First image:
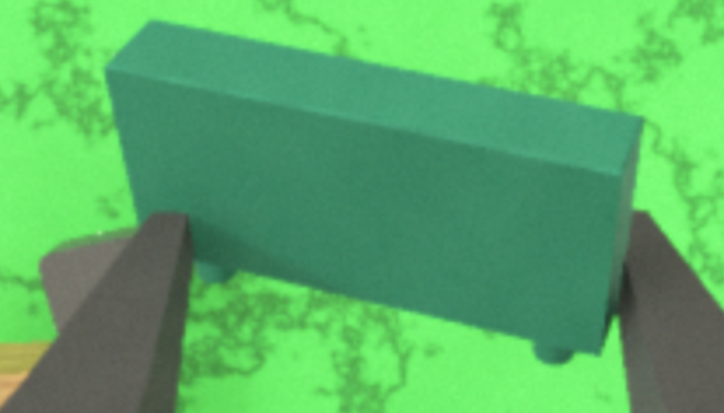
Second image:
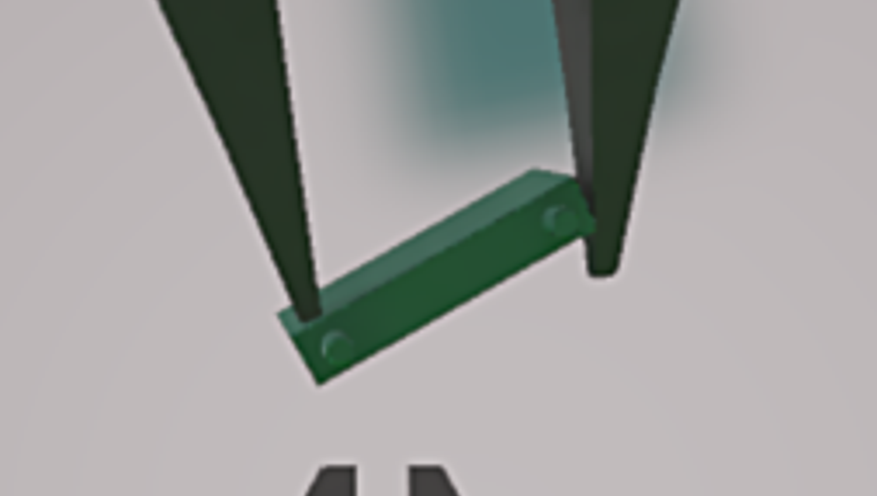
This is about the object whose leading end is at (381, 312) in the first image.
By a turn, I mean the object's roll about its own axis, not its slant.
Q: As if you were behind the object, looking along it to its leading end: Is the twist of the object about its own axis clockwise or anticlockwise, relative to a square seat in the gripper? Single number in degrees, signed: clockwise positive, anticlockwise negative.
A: 21

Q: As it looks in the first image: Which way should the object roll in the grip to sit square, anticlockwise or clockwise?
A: Anticlockwise
